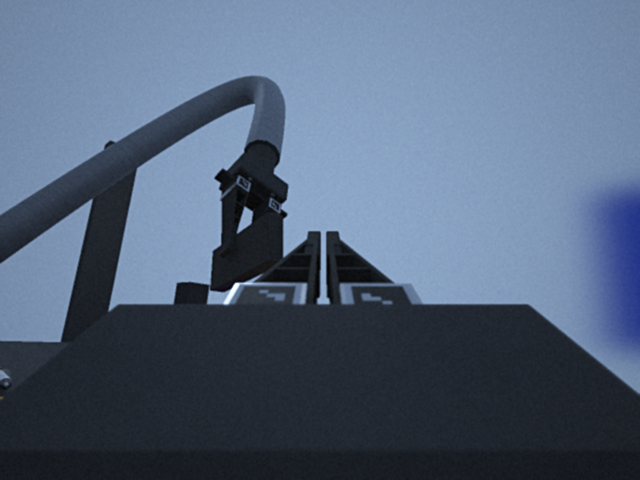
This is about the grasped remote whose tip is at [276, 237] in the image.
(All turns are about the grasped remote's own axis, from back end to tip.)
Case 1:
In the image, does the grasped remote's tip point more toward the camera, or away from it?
toward
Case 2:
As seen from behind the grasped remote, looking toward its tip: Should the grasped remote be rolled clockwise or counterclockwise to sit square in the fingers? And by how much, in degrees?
18 degrees counterclockwise
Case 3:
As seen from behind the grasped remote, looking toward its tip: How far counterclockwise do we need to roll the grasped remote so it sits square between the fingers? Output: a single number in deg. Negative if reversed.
18
